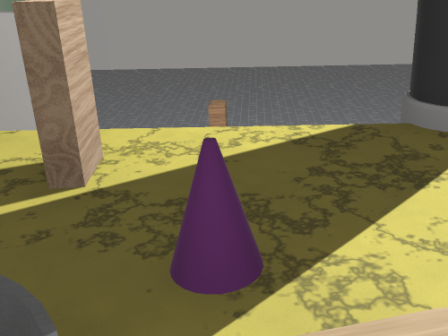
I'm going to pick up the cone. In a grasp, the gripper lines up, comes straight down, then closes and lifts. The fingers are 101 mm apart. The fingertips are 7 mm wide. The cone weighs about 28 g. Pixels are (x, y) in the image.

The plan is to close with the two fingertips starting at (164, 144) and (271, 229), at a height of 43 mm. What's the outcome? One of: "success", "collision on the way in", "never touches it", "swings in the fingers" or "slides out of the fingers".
success
